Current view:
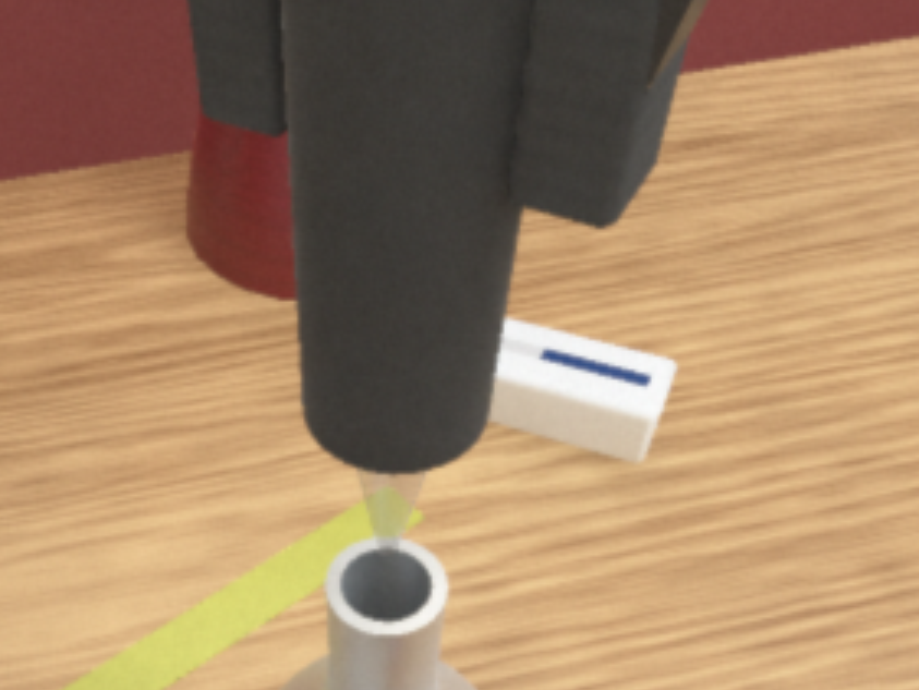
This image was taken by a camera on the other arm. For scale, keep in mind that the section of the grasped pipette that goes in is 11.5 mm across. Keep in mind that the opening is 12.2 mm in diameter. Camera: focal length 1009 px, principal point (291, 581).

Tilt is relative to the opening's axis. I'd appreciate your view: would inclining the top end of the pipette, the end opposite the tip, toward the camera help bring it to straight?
No
